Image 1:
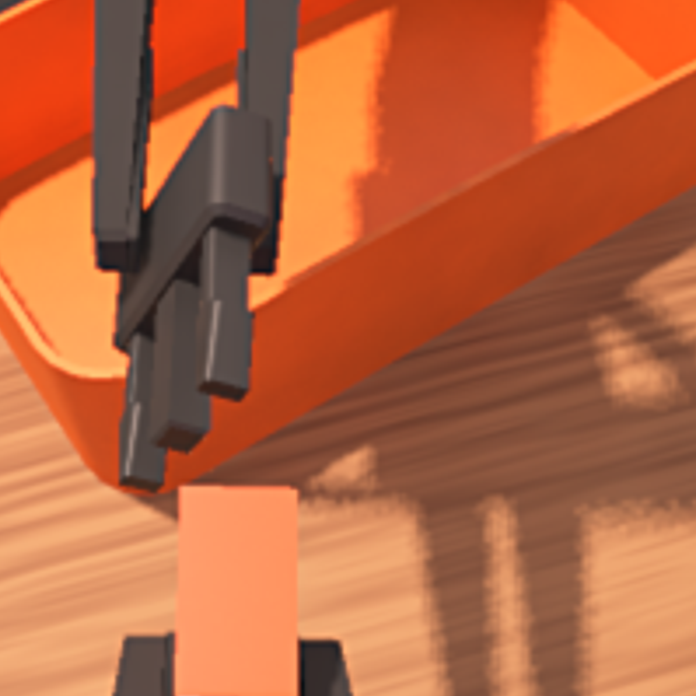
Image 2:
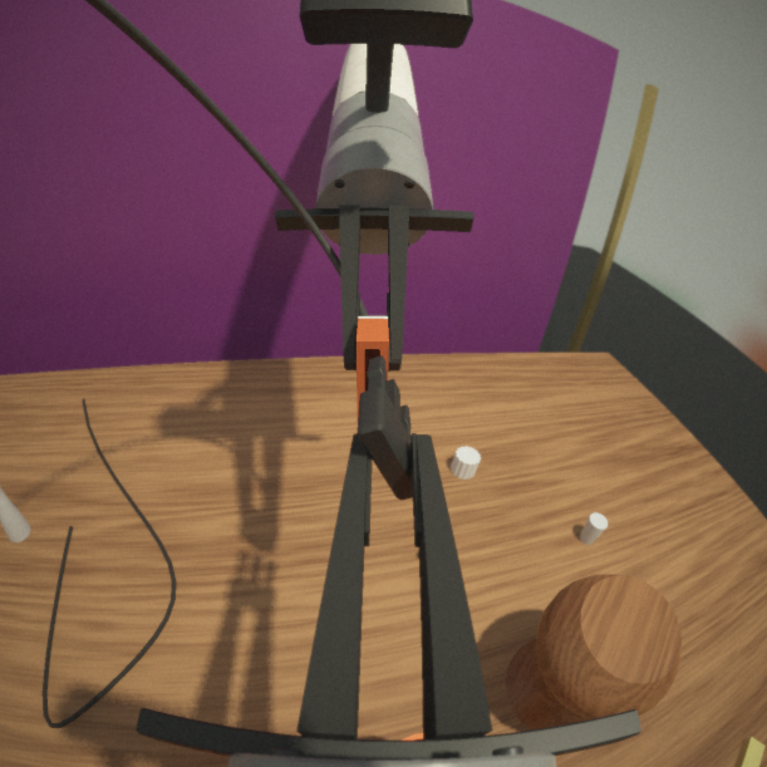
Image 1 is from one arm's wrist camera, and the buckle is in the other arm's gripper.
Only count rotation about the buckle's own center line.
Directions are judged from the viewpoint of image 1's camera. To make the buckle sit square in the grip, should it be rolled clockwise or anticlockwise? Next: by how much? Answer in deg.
Anticlockwise, 23.3 degrees

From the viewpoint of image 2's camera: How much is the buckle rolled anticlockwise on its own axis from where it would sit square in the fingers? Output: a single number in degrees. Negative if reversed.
+23.3
